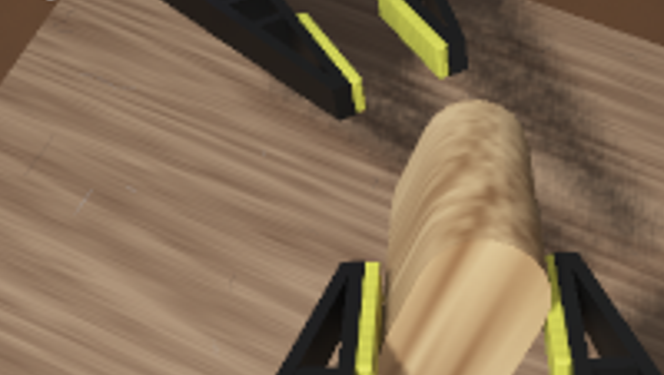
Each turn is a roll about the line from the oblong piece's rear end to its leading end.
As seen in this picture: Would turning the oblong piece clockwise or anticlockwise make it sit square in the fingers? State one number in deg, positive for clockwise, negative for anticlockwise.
-28
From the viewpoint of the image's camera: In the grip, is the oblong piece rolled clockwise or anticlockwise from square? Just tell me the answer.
Clockwise
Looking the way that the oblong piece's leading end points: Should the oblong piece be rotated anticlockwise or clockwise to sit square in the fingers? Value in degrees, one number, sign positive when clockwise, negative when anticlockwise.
-28
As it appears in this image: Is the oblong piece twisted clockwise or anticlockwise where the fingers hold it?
Clockwise
